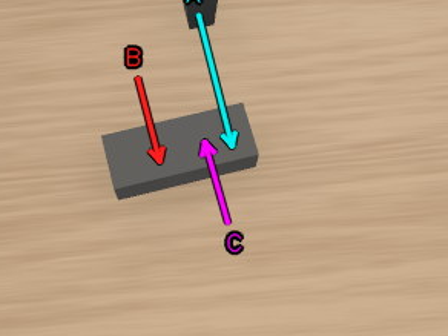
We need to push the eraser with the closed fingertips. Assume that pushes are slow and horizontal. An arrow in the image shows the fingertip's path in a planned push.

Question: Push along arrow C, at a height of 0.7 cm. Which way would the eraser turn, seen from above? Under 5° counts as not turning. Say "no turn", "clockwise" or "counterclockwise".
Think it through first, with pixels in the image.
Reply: The push goes from (227, 222) to (204, 141).
In the image, it goes mostly up.
The center of mass is at (180, 151).
The push's line passes right of the center of mass.
Pushing up, right of the center of mass, turns it counterclockwise.
Answer: counterclockwise
